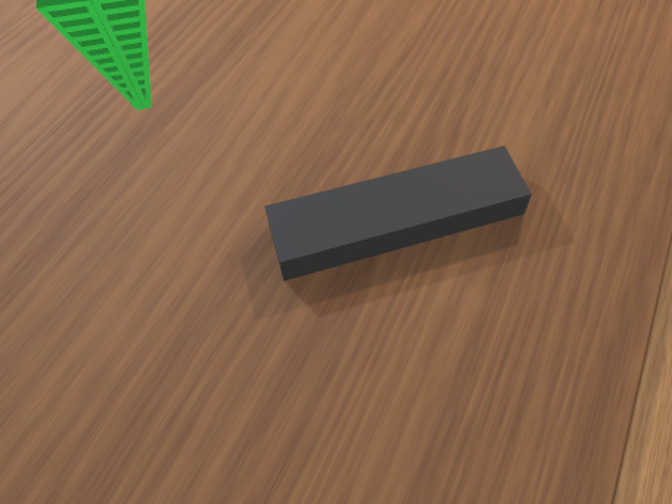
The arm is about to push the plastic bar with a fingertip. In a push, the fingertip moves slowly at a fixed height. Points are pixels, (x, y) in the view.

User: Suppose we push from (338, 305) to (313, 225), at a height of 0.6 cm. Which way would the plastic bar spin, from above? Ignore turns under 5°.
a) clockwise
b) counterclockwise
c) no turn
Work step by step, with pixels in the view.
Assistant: In the view, it goes mostly up.
The center of mass is at (399, 210). Projected to the push's height, it's at (398, 215).
The push's line passes left of the center of mass.
Pushing up, left of the center of mass, turns it clockwise.
Answer: a
